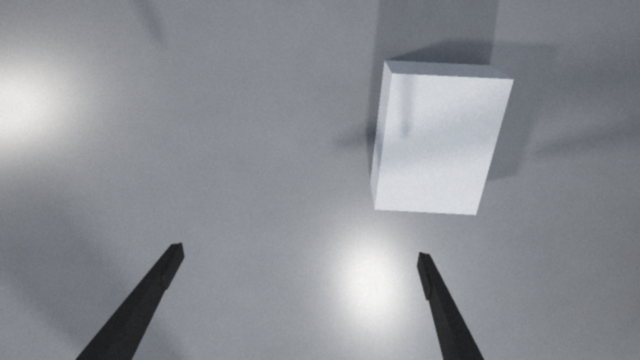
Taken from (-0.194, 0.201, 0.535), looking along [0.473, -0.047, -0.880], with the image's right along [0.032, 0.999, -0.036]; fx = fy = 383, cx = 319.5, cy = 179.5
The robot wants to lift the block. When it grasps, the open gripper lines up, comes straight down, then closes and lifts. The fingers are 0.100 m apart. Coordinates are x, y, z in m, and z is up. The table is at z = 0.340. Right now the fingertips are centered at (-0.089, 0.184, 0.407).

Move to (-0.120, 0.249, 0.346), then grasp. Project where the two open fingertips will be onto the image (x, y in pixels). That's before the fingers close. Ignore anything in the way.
(333, 128) and (527, 134)

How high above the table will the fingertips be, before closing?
0.006 m

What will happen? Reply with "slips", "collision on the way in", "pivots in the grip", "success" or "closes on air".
success
